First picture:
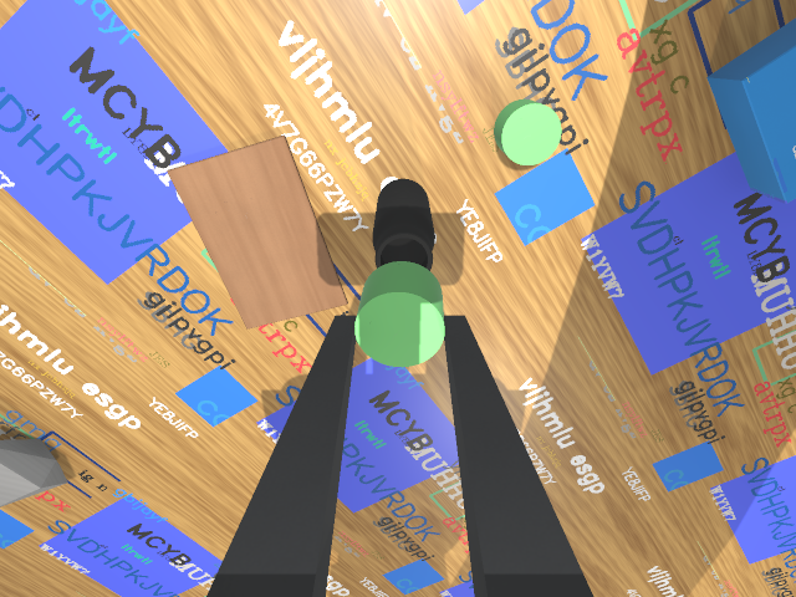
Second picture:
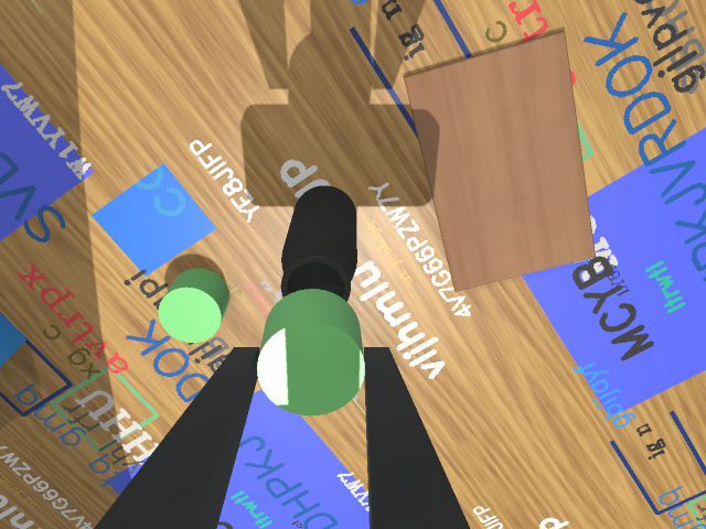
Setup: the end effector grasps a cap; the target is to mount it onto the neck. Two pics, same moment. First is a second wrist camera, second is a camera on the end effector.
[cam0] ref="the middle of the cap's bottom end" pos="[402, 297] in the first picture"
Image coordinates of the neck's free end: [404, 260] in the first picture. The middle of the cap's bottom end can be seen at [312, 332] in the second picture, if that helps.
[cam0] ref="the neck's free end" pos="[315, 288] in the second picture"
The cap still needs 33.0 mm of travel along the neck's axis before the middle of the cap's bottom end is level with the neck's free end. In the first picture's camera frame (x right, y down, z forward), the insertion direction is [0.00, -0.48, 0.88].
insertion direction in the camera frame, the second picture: [0.00, -0.39, 0.92]
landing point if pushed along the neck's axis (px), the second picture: [318, 287]
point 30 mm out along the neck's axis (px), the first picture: [404, 292]
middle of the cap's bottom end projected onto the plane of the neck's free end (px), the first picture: [402, 261]
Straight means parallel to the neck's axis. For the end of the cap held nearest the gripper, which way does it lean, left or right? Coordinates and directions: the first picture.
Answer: left
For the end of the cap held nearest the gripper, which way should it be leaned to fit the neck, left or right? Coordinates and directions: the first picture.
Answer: right
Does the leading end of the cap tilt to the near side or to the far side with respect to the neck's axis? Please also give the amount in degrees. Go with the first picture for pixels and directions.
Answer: near side, 2 degrees
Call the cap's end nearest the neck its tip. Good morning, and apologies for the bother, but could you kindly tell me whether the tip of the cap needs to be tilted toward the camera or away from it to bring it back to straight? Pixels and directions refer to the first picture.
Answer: Away
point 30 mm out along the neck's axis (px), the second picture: [310, 329]
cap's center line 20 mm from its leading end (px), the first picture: [399, 326]
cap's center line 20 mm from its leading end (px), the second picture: [311, 365]
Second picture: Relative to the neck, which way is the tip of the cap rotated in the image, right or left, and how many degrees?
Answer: Left, 2 degrees
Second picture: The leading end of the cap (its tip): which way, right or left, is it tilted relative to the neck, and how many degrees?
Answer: Left, 2°
